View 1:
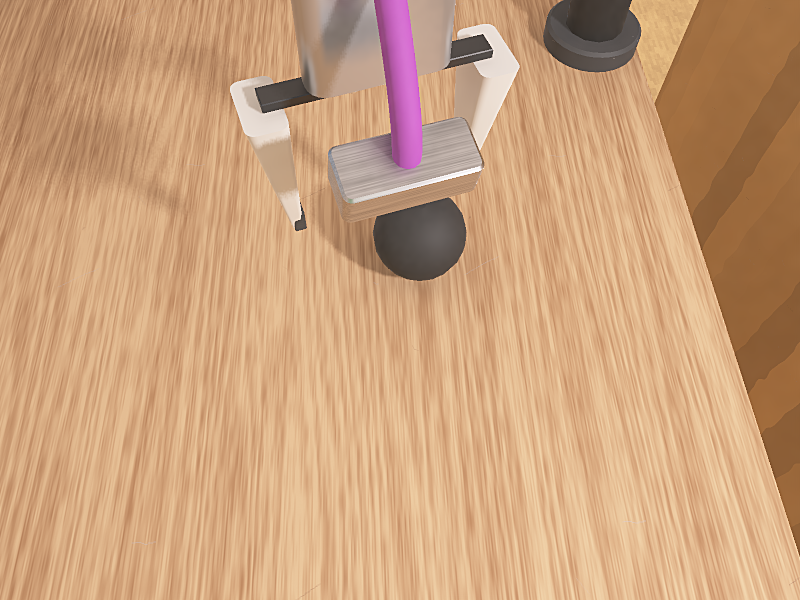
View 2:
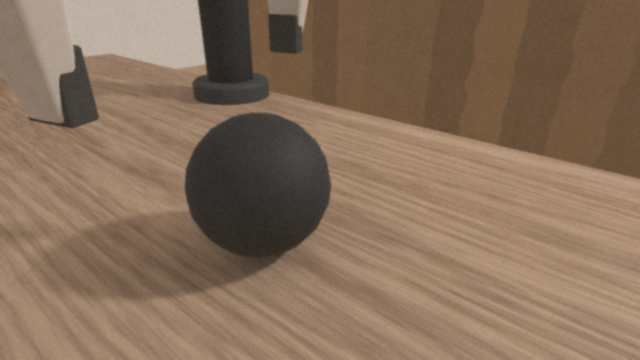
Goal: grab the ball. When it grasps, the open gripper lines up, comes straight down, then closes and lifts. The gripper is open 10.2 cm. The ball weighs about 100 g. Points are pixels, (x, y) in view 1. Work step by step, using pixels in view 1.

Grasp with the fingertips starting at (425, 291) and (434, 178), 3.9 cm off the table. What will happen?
Way in: clear.
The fingers overlap it by 3.0 cm from their tips.
Width at the pads: 6.7 cm
Once gripped, the pads press on it about 10° from head-on.
Weight: about 100 g
Center of mass: (419, 234), 0.8 cm horizontally from the middle of where it's gripped
The pads can hold that.
Answer: It's held firmly, and lifts cleanly.
